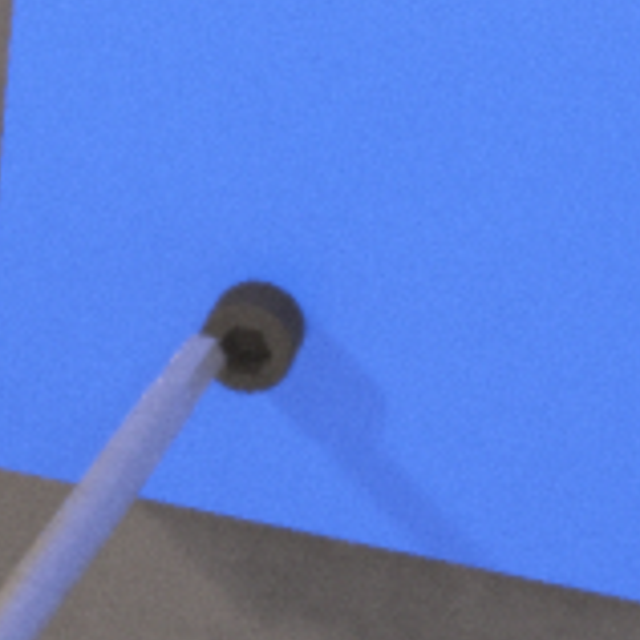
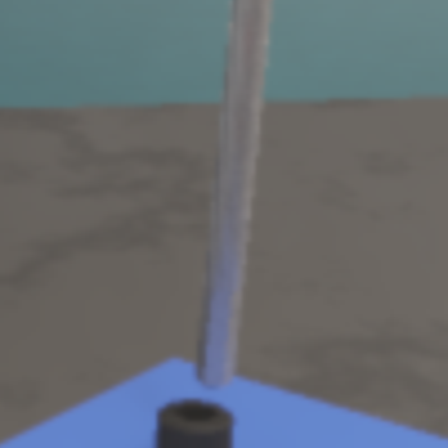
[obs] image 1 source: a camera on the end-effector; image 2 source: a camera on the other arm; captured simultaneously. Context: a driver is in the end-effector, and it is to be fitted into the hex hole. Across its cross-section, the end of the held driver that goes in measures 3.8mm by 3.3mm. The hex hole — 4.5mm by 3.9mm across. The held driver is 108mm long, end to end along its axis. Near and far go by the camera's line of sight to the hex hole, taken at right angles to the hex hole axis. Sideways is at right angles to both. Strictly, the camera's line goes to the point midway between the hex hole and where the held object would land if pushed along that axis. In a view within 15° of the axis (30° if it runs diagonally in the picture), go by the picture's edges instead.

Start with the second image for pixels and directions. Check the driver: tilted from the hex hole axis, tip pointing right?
no
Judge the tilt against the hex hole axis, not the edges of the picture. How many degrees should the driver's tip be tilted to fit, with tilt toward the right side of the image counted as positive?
2°
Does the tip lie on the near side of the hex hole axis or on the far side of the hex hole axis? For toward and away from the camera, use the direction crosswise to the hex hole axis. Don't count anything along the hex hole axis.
far side
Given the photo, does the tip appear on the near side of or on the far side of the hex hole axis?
far side
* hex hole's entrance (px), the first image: [244, 350]
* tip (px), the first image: [202, 354]
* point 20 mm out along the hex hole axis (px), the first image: [188, 457]
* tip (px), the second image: [213, 382]
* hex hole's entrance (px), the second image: [195, 412]
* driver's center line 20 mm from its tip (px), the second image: [233, 187]
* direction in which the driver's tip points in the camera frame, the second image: [-0.09, 0.97, 0.21]
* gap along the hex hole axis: 2.4 mm
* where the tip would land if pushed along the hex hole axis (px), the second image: [212, 404]
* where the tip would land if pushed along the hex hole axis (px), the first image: [209, 342]
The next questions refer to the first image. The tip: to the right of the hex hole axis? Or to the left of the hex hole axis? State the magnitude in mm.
2.7 mm left
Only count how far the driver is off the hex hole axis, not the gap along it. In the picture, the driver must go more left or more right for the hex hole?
More right
